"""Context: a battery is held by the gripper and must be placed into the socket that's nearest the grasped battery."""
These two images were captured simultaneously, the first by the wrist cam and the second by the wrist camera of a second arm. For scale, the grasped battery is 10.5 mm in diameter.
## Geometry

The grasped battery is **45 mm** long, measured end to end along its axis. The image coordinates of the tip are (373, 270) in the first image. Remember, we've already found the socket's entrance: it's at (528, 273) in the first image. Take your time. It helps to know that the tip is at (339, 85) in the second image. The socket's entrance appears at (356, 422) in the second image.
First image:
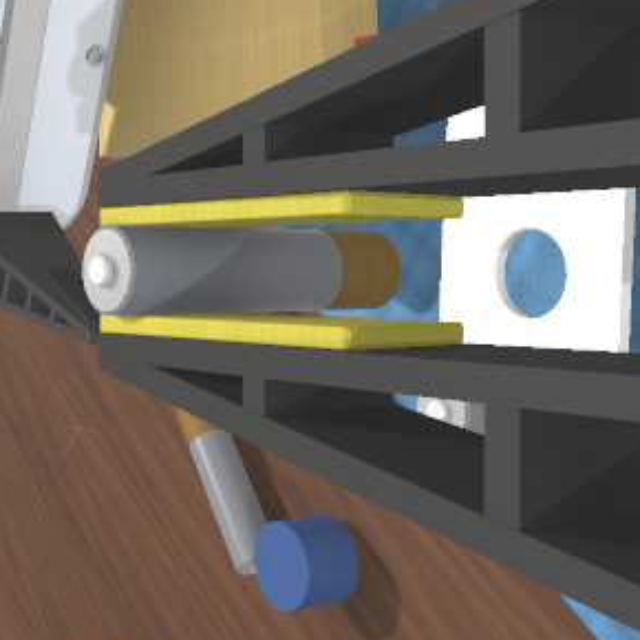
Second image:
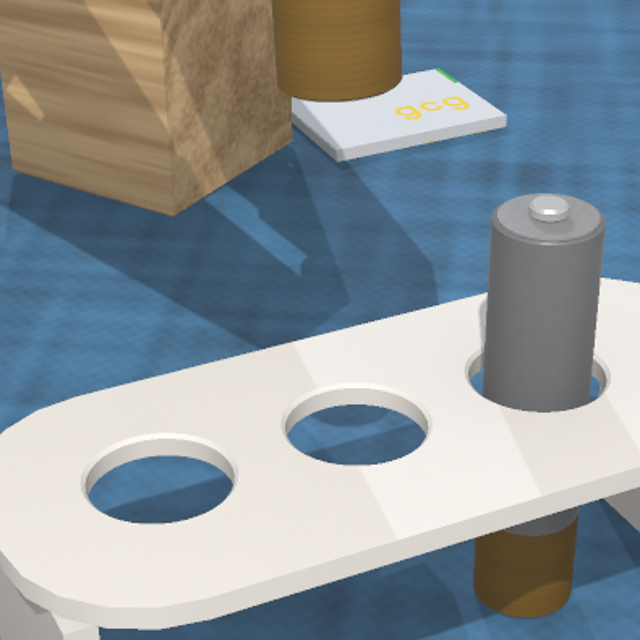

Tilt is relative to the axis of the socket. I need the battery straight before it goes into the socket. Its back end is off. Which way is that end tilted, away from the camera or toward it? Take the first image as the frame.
Toward the camera.

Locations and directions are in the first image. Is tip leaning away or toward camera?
away

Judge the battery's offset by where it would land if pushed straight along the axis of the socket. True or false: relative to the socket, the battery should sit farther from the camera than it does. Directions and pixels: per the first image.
True

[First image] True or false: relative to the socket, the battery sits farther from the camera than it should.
False

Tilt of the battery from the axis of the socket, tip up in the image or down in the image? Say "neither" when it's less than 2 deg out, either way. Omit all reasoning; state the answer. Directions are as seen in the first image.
neither

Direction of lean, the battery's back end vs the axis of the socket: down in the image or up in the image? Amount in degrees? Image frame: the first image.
0.2 deg down
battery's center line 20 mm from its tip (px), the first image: (262, 270)
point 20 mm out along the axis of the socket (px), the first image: (430, 273)
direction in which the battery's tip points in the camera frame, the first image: [0.82, 0.00, 0.58]
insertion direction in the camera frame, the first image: [0.87, 0.00, 0.50]
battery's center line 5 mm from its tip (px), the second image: (336, 25)
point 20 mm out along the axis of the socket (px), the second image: (356, 230)
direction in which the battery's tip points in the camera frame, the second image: [0.06, 0.87, 0.48]
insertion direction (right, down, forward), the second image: [0.02, 0.83, 0.56]
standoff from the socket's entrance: 32.6 mm
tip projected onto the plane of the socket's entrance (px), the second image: (341, 412)
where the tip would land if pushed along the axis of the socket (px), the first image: (539, 270)

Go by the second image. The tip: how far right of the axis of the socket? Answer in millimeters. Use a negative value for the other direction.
-1.4
